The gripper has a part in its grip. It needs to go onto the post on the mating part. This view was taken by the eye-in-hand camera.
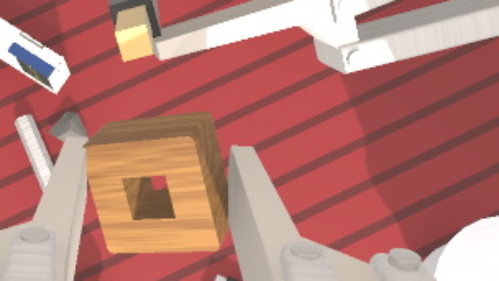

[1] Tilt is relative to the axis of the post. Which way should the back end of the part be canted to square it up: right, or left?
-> It should be canted right.

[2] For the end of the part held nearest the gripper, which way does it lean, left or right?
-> left

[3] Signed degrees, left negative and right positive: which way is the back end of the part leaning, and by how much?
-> -20°

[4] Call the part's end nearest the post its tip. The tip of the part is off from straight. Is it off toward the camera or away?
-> toward

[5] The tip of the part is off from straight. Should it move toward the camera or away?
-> away

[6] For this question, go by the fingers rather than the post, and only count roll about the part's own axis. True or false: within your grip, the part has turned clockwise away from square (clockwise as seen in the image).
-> False

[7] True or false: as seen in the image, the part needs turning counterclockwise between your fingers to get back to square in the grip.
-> False

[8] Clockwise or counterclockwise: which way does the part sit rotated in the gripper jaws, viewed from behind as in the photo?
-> Counterclockwise

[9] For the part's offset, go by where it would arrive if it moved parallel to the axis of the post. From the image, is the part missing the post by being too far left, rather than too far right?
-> No

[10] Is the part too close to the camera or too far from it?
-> Too far
